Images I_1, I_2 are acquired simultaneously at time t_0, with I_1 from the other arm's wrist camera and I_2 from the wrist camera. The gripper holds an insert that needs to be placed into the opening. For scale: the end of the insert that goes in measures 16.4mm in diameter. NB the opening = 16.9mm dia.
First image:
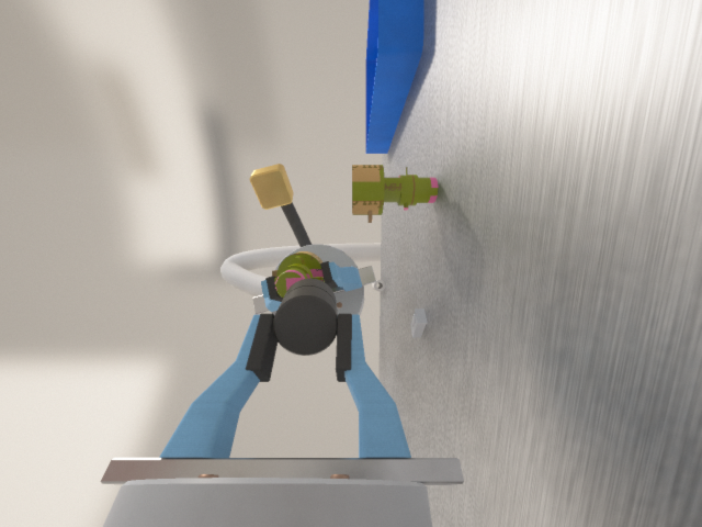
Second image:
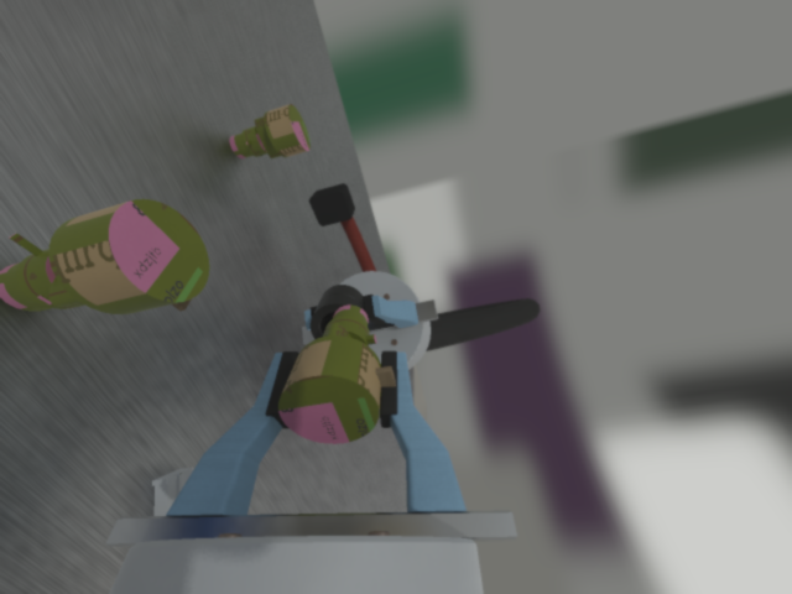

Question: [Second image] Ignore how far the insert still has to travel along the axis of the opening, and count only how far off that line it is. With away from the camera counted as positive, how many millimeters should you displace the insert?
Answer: 12.0 mm
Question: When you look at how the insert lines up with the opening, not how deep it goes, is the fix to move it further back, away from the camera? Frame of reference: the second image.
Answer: Yes
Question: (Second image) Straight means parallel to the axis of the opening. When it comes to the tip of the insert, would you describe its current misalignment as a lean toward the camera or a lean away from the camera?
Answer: Toward
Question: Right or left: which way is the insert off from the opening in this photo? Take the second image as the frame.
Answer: It's off to the right.
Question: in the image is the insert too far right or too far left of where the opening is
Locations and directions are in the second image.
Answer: too far right
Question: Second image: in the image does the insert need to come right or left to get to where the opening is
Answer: left
